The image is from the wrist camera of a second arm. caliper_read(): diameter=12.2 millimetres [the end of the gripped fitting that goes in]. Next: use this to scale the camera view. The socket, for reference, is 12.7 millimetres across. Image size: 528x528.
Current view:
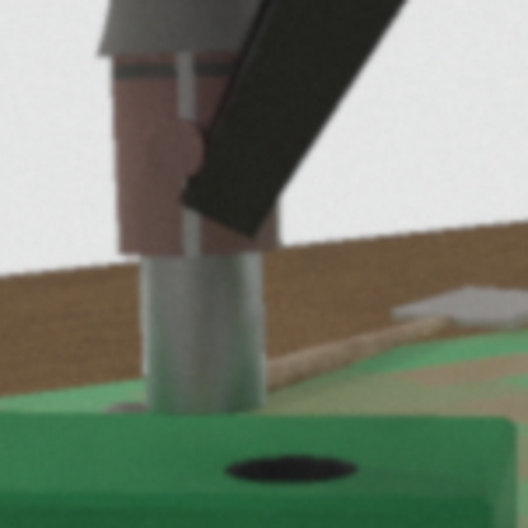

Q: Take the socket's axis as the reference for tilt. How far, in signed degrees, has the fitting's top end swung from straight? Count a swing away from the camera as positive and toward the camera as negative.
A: +5°

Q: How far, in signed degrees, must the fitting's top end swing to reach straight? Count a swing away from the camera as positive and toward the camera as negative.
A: -5°

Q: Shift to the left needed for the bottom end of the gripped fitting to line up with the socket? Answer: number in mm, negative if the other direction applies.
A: -8.3

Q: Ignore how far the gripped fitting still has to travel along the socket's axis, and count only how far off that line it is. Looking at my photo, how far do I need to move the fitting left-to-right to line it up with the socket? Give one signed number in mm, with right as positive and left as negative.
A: +8.3 mm

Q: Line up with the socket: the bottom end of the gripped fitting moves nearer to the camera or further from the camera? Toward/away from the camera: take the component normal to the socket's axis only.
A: nearer

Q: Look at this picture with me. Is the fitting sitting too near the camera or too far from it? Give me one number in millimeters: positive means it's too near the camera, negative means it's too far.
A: -6.1 mm
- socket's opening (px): [291, 469]
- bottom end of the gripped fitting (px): [206, 408]
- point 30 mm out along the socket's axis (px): [285, 166]
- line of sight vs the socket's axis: 77°
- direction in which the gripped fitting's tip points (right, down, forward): [0.03, 0.99, 0.11]
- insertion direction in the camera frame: [0.02, 0.98, 0.20]
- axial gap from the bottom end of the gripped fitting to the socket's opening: 5.1 mm
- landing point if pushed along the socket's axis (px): [207, 458]
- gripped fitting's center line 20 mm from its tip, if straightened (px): [201, 211]
